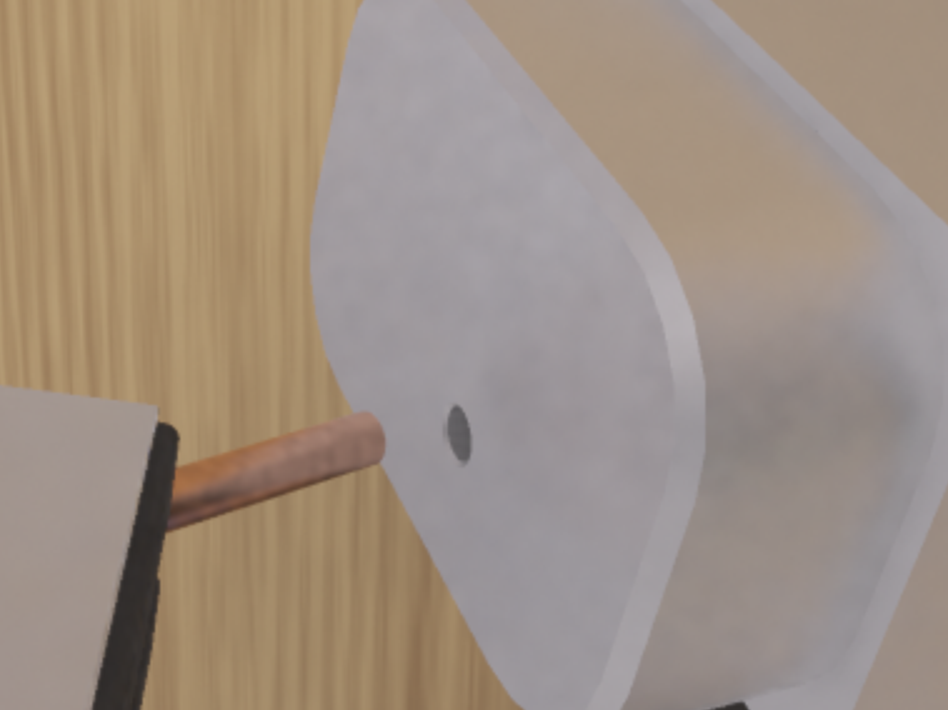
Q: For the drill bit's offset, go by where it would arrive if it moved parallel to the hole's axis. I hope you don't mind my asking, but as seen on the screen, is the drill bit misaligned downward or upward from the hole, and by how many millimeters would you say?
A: Upward, 0.8 mm

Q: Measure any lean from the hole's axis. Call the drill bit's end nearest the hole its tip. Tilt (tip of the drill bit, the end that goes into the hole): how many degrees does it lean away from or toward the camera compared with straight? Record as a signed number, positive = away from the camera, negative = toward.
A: 13°

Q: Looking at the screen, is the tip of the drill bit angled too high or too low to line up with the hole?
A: Too high

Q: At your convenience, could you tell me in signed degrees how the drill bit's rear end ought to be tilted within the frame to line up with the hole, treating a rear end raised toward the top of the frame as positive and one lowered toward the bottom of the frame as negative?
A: +6°

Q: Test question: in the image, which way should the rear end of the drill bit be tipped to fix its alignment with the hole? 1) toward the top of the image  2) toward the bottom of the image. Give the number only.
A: 1
